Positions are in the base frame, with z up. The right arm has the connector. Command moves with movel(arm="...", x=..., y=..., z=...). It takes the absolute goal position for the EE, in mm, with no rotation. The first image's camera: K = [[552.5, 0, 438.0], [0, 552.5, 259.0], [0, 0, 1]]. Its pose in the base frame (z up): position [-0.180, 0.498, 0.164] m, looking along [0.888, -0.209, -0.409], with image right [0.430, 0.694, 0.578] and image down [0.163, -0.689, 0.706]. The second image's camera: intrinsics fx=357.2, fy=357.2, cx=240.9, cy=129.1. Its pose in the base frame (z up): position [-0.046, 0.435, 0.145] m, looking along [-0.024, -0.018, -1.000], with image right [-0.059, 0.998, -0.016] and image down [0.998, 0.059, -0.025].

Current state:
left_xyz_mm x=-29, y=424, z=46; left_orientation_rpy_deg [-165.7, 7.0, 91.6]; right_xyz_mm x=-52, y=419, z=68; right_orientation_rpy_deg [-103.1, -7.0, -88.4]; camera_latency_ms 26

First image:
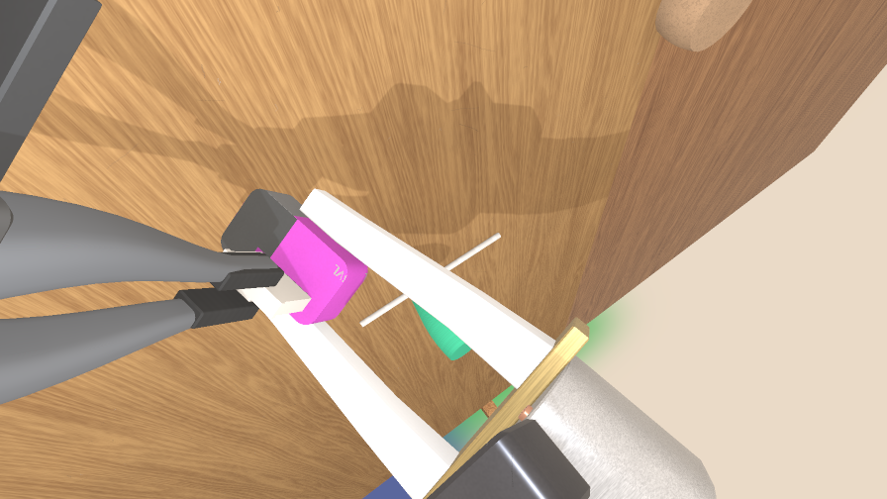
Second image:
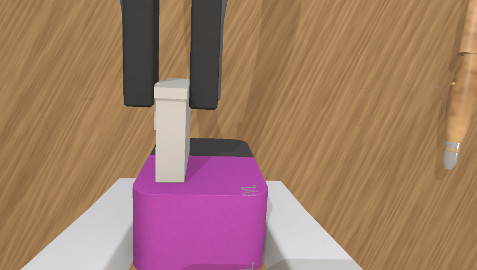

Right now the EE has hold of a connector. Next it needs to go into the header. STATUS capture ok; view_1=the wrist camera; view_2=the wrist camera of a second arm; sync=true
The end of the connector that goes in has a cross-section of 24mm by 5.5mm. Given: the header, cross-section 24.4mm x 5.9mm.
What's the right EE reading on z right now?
68 mm
